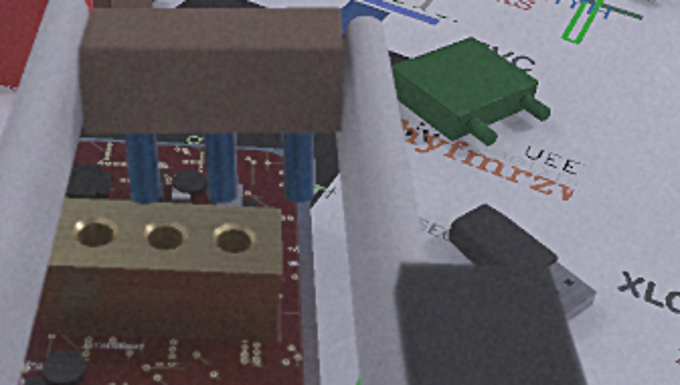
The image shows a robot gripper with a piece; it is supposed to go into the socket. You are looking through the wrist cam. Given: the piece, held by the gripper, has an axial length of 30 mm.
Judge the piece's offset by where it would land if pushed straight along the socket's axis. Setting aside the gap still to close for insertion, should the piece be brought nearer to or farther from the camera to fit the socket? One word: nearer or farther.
farther
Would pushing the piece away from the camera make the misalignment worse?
No
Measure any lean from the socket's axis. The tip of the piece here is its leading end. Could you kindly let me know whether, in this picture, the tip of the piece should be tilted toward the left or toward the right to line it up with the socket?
The tip should be tilted toward the left.
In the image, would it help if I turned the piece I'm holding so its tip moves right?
No
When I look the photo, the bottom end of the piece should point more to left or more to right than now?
left
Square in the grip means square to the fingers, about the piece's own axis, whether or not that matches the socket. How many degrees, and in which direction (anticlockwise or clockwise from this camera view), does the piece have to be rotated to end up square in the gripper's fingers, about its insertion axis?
2°, anticlockwise
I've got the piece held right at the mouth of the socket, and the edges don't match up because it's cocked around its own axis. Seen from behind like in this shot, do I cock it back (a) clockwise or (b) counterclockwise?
b
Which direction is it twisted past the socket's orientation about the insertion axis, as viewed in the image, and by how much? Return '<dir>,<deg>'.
clockwise,2
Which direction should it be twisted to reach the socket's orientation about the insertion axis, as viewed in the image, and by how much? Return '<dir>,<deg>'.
counterclockwise,2
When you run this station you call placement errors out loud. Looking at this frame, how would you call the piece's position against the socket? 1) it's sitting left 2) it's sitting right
2
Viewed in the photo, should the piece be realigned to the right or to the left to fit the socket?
Left
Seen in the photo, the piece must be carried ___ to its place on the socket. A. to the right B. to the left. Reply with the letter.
B
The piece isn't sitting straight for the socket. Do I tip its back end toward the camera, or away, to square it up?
Toward
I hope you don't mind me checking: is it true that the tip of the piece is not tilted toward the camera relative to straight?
No
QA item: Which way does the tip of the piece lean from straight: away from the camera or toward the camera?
The tip leans 4° toward the camera.
